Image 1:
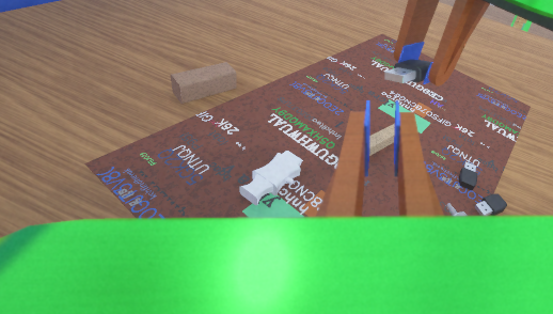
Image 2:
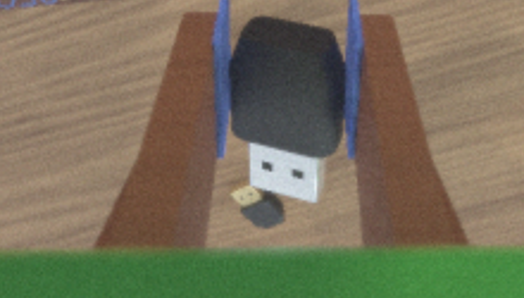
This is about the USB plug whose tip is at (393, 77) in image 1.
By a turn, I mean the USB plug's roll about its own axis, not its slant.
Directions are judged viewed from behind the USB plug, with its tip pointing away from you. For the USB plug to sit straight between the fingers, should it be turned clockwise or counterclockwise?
counterclockwise
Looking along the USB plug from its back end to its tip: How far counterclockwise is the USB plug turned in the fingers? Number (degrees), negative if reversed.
-19
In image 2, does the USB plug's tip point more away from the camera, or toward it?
away
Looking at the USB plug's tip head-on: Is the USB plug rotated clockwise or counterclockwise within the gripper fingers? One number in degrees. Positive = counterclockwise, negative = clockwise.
19
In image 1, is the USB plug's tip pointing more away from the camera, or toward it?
toward
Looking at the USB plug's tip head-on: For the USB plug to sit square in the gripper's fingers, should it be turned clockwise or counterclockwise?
clockwise
